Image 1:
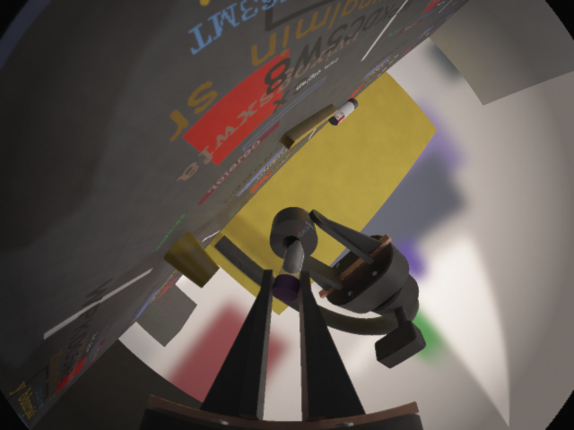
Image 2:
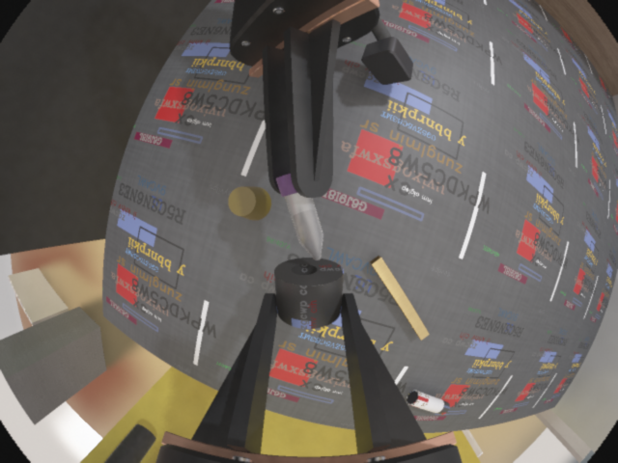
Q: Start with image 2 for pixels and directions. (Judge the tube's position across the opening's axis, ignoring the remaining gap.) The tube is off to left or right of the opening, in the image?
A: Right
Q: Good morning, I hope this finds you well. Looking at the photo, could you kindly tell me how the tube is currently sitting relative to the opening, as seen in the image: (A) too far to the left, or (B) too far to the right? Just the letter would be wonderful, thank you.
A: B
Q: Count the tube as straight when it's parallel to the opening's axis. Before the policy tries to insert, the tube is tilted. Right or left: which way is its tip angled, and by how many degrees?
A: Right, 17 degrees
